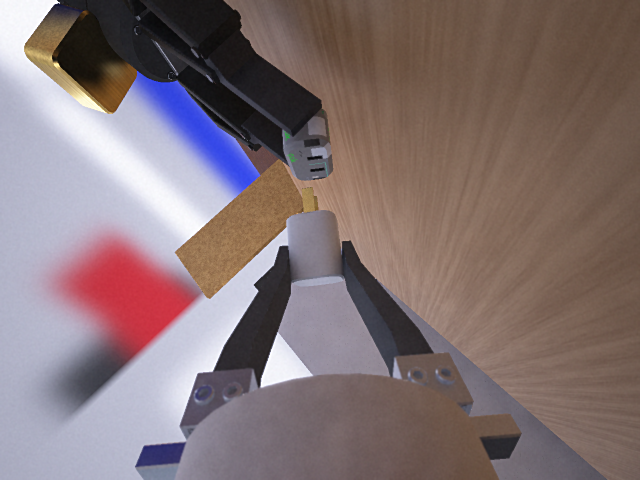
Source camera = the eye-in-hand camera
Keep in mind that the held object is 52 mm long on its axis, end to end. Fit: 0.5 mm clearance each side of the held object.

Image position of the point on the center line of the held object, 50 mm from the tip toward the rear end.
[318, 277]
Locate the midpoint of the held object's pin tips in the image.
[309, 192]
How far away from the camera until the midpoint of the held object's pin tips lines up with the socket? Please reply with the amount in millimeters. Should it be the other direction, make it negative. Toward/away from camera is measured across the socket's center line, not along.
-15.8
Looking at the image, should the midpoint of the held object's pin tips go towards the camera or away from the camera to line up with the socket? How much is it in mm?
towards, 15.8 mm
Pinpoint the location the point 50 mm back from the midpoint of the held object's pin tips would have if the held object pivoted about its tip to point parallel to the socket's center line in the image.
[316, 277]
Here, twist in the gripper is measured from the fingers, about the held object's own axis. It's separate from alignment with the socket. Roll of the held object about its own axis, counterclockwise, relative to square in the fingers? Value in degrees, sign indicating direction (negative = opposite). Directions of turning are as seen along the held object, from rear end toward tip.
+9.8
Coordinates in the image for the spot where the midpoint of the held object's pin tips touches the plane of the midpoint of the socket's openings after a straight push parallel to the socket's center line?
[308, 178]
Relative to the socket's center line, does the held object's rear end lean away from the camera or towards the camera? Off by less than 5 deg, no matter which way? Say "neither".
neither
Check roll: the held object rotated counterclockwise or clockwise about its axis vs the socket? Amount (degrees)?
counterclockwise, 4.4 deg
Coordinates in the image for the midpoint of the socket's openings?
[316, 164]
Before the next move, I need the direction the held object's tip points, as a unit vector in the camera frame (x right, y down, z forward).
[-0.10, -0.96, 0.28]
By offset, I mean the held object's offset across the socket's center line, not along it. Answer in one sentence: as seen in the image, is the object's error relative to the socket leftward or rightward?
Its error is leftward.
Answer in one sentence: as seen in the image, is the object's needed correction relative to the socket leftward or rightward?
Its needed correction is rightward.
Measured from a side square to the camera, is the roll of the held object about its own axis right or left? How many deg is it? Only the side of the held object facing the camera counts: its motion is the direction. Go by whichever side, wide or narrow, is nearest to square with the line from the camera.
left, 9.5 deg
